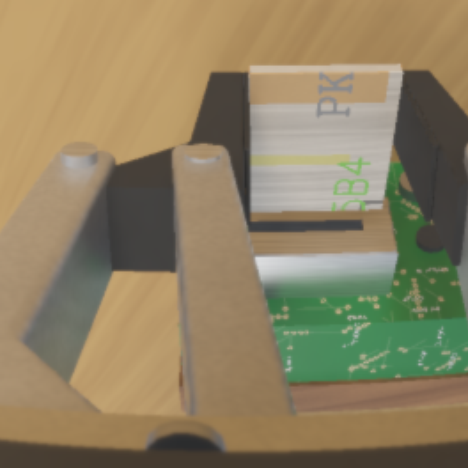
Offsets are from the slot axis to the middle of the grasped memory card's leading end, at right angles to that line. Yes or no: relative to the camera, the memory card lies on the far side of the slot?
No
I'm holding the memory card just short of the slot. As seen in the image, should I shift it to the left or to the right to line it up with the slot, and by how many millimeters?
To the left, 2.5 mm
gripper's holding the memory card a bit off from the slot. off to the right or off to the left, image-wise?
to the right
